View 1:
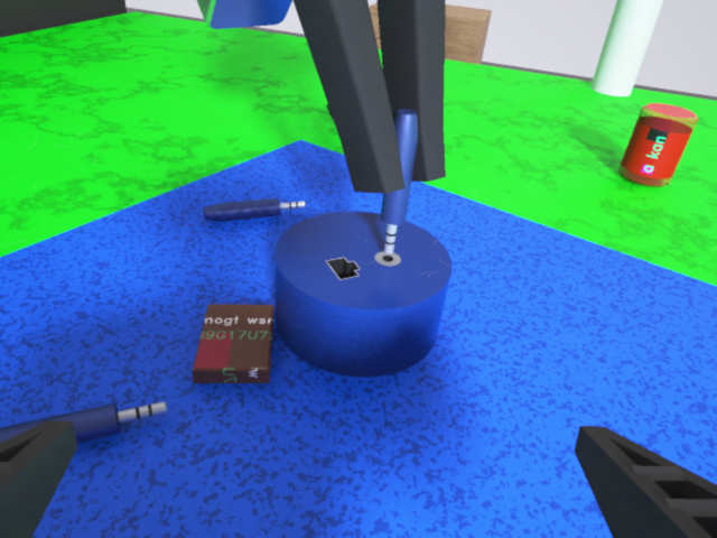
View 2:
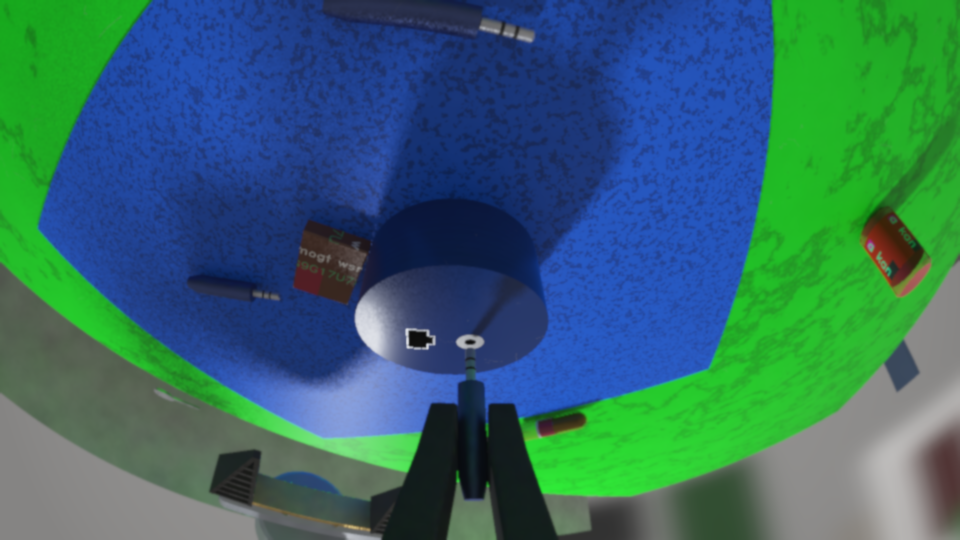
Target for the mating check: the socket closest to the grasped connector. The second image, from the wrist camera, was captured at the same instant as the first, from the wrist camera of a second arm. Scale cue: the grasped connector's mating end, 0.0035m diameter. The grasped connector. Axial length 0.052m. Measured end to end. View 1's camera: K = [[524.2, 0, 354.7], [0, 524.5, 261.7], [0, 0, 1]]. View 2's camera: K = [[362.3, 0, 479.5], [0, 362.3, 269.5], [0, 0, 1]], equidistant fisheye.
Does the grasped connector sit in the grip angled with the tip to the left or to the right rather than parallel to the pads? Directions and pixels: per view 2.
left
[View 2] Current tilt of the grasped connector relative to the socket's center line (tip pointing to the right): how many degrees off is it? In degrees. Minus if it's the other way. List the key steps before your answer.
Tip at [470, 349]
50 mm back along its center line: [473, 494]
If it were straight, that would be at [474, 494]
The difference has a component of 0.2 px to the left
At about 3.5 px/mm, that's 0.2 / 3.5 = 0.1 mm
Its tail end leans asin(0.1 / 50) = 0° that way
Answer: 0
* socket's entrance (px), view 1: [387, 258]
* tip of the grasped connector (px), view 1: [388, 252]
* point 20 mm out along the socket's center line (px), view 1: [394, 210]
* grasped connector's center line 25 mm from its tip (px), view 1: [396, 190]
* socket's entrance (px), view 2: [470, 342]
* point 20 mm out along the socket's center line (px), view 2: [471, 394]
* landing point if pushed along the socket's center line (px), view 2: [469, 342]
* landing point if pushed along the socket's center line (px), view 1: [387, 258]
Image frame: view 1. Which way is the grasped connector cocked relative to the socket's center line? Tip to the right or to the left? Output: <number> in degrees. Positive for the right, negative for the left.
0
